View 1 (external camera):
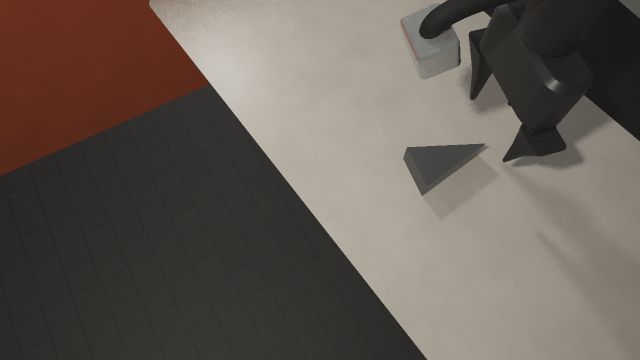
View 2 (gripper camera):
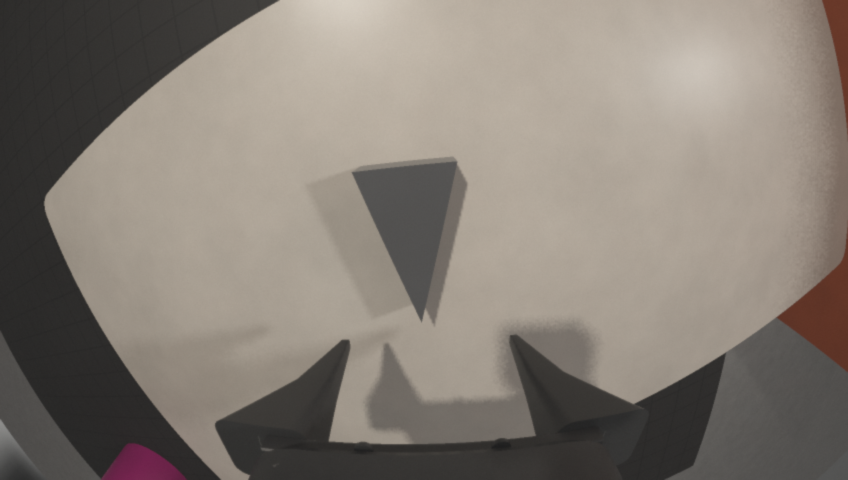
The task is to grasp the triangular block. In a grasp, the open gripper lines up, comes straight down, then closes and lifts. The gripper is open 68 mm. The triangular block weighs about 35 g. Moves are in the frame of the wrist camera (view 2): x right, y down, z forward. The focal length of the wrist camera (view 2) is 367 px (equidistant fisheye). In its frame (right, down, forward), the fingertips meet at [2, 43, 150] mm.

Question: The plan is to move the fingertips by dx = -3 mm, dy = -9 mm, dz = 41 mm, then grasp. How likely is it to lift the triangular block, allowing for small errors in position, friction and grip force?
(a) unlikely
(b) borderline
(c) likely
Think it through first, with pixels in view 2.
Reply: Open fingertips: [358, 305] and [486, 302]
Their height above the table: 5 mm
Way in: clear.
The fingers overlap it by 18 mm from their tips.
Width at the pads: 1 mm
Once gripped, the pads press on it about 15° from head-on.
Weight: about 35 g
Center of mass: [411, 216], 48 mm horizontally from the middle of where it's gripped
The pads can hold that.
Answer: c

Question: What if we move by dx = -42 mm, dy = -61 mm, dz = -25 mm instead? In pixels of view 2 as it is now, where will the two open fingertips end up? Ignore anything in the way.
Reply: [230, 195] and [408, 185]

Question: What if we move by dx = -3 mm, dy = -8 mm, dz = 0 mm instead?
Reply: [342, 325] and [503, 322]

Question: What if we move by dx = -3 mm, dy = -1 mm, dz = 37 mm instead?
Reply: [358, 322] and [488, 319]

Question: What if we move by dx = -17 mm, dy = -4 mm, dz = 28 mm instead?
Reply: [328, 320] and [464, 318]
